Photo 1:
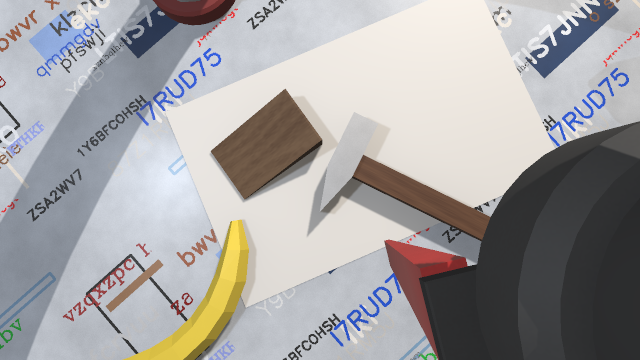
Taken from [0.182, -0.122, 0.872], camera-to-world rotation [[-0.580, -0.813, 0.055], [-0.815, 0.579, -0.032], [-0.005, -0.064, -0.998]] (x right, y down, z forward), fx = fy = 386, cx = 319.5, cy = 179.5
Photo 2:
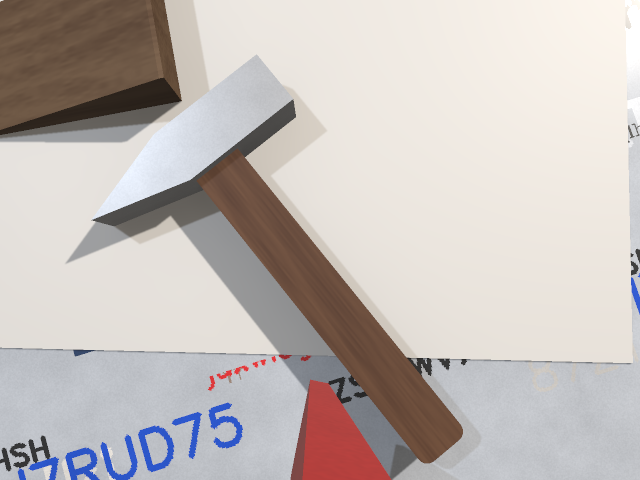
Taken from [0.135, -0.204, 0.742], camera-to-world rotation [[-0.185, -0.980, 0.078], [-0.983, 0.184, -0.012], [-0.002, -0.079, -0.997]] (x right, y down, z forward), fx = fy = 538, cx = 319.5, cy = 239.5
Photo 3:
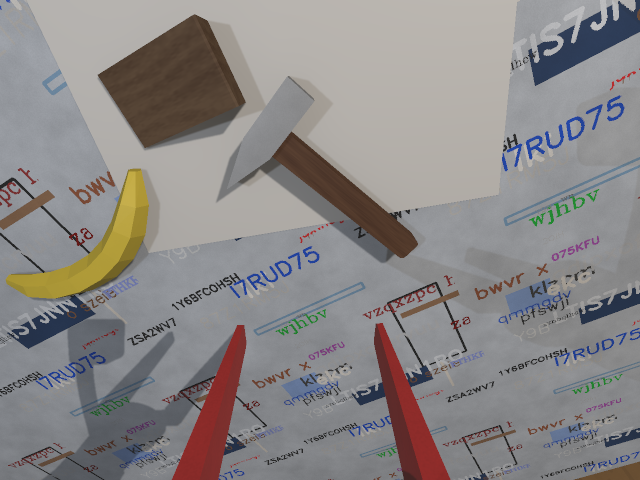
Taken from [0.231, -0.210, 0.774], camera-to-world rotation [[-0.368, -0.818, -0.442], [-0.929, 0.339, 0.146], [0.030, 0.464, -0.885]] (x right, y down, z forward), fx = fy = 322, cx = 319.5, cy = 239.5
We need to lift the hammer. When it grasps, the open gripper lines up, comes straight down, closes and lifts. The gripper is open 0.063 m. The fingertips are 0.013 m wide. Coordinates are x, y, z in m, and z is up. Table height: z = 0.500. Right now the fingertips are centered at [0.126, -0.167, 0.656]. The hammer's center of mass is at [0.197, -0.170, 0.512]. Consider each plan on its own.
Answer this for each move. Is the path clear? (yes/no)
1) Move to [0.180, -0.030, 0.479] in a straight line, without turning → no
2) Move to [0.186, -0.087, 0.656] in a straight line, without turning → yes
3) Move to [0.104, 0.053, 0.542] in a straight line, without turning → yes
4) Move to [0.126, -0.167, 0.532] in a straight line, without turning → yes
